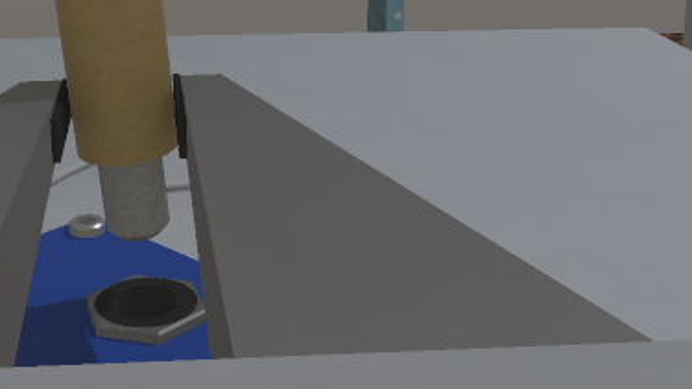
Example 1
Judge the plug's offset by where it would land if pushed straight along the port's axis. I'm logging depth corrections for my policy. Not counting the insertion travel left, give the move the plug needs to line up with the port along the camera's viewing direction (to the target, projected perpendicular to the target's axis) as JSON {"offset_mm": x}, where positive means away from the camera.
{"offset_mm": -3.8}
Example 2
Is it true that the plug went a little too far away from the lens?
Yes
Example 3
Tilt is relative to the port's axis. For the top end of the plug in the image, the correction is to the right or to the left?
right
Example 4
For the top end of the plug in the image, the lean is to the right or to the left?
left
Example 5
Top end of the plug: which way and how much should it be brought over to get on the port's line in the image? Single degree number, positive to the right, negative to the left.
5°
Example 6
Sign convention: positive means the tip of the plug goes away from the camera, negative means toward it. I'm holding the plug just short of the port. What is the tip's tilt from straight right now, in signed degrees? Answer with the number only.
3
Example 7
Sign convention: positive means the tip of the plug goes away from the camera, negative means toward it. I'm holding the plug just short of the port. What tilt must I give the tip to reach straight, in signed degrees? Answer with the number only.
-3
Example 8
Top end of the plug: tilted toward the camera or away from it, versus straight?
Toward
